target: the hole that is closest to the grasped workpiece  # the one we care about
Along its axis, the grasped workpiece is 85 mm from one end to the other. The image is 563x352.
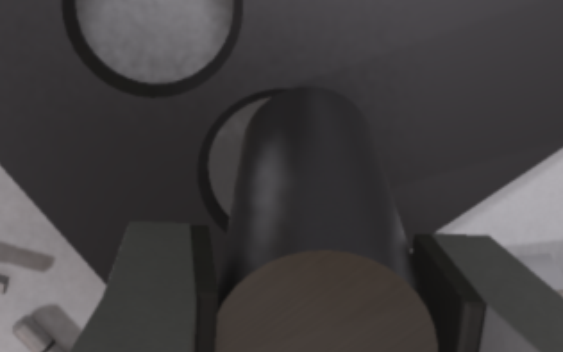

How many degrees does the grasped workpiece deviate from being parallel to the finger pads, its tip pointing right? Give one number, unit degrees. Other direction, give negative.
6

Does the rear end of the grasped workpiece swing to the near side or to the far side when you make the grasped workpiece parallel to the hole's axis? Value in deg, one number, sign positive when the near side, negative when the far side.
-1

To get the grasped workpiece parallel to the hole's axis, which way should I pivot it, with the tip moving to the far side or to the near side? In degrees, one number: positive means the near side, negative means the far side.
1

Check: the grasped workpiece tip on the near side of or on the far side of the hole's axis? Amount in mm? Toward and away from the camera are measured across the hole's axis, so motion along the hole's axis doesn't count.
near side, 5 mm

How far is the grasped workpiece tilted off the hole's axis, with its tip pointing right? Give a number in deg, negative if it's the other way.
0
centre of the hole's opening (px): (283, 174)
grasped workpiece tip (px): (307, 152)
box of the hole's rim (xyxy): [207, 98, 360, 245]
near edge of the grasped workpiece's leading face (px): (306, 86)
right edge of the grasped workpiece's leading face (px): (374, 150)
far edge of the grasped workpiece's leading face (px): (308, 215)
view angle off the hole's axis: 18°
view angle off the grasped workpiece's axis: 15°
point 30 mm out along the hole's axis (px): (282, 229)
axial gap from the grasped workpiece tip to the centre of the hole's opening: 3 mm
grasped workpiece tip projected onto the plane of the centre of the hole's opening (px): (307, 147)
